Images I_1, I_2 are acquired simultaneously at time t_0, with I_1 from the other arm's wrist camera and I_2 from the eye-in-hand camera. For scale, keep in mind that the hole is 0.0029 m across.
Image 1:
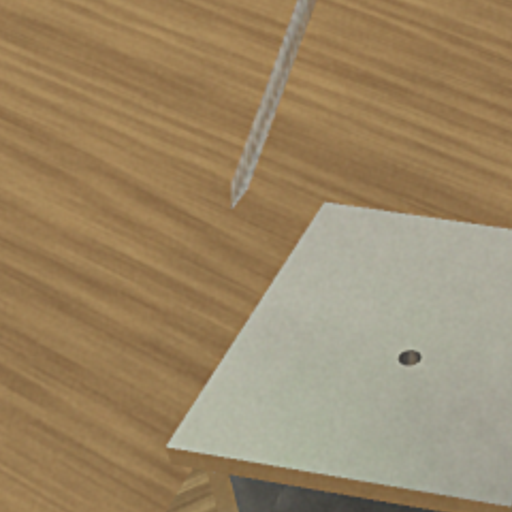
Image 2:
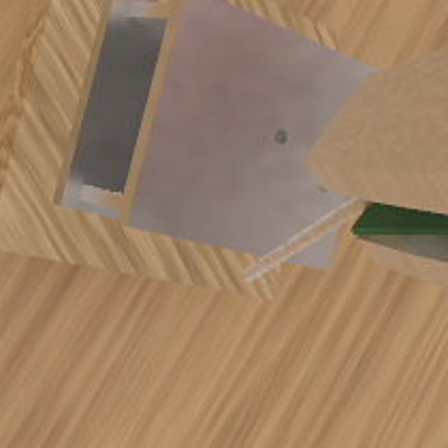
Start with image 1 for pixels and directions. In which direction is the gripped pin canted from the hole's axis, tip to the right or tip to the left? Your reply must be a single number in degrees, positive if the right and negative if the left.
-28
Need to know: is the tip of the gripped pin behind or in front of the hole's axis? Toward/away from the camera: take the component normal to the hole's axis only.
behind
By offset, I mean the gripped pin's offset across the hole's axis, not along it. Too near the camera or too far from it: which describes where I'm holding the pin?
Too far from it.
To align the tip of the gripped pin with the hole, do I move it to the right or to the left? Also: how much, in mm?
18.8 mm right
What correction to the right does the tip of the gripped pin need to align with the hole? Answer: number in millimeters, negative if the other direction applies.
+18.8
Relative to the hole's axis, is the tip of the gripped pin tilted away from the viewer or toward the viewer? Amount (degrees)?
15 degrees toward
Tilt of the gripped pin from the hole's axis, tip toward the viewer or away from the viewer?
toward
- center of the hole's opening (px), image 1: x=409, y=357
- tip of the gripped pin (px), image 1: x=231, y=208
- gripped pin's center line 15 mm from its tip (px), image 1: x=269, y=103
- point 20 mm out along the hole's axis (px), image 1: x=394, y=233
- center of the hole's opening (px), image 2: x=281, y=137
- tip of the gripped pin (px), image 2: x=241, y=279
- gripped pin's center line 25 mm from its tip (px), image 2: x=290, y=247
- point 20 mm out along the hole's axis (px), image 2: x=355, y=149
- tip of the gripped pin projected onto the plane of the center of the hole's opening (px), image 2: x=202, y=266
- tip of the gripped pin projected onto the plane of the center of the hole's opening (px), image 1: x=246, y=275
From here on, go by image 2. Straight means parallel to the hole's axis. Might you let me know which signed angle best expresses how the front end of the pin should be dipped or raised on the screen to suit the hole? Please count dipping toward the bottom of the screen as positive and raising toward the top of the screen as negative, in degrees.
-19°
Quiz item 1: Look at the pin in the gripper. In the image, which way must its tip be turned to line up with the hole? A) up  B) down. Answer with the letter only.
A
